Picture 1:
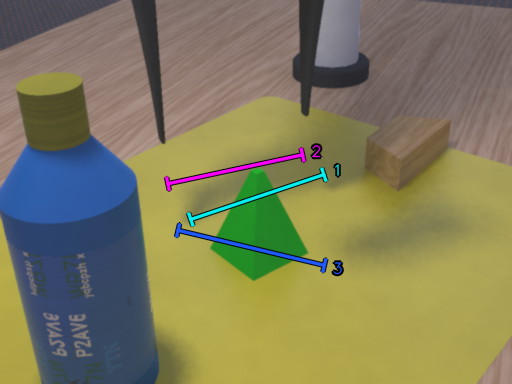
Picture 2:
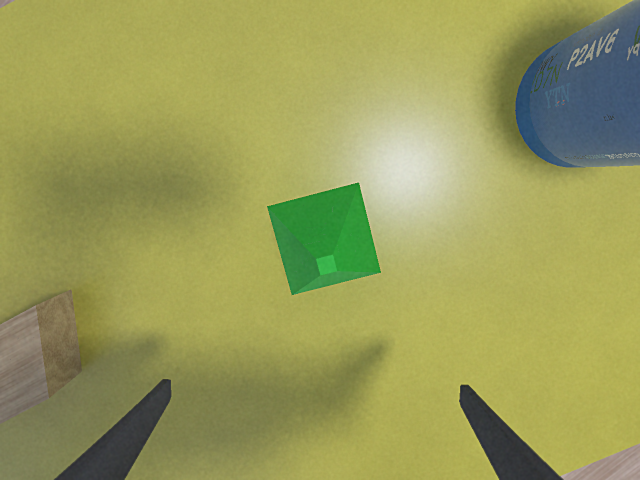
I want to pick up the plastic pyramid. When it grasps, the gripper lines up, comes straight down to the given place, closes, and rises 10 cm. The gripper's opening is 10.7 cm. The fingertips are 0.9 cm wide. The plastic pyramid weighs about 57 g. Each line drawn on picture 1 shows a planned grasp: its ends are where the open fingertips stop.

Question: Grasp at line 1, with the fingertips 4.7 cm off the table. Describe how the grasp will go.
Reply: It's held firmly, and lifts cleanly.

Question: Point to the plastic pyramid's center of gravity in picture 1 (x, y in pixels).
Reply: [258, 229]
